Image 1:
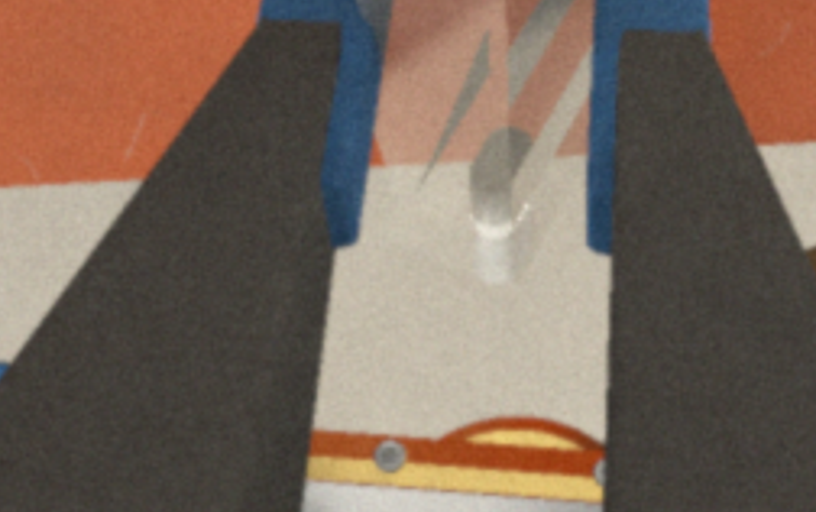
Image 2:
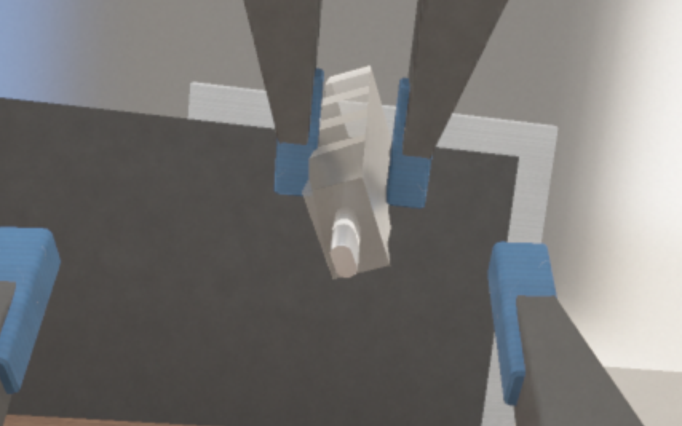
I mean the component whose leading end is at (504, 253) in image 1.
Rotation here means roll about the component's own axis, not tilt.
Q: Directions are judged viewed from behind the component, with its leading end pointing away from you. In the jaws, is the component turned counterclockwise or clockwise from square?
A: clockwise
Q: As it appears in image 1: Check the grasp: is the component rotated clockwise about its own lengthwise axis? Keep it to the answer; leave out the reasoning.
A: yes
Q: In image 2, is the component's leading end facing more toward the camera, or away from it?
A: toward
